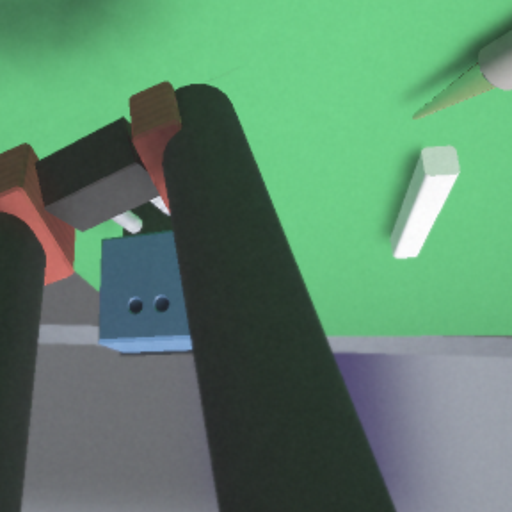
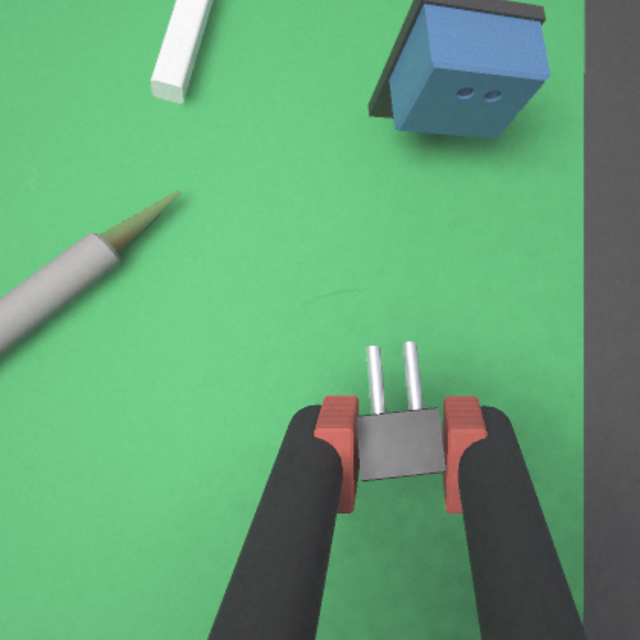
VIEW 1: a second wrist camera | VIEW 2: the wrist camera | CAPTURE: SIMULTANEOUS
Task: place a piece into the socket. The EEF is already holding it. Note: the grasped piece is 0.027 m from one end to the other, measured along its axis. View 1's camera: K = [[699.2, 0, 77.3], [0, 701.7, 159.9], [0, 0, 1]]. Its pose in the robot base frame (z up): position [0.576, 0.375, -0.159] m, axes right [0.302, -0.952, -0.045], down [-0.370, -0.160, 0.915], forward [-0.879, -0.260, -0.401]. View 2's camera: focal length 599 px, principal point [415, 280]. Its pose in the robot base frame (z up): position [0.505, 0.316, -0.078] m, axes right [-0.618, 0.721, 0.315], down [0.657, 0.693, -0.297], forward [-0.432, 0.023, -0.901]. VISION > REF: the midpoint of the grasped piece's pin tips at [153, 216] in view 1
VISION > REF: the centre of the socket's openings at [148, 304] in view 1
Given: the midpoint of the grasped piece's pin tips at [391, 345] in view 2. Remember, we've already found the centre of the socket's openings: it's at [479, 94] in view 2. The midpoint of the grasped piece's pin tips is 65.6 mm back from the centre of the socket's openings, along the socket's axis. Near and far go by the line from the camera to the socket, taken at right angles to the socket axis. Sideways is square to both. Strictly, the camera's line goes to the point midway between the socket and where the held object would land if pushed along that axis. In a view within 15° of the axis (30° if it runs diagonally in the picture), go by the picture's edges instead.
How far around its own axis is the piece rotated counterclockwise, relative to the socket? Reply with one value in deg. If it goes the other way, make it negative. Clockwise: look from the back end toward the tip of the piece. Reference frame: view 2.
17.5
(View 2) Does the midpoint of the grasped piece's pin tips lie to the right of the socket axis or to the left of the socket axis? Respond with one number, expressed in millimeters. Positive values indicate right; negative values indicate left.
-28.3
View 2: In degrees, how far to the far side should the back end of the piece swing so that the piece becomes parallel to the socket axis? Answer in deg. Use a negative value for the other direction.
0.0
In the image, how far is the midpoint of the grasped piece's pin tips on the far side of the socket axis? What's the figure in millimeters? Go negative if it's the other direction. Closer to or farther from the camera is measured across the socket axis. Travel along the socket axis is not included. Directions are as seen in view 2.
-11.1
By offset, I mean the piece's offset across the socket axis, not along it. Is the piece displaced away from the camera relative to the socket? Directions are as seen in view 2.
No
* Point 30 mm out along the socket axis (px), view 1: [98, 279]
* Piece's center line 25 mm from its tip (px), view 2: [402, 464]
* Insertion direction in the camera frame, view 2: [-0.11, -0.95, 0.28]
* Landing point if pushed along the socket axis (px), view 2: [366, 85]
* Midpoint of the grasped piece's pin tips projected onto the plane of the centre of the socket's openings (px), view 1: [254, 293]
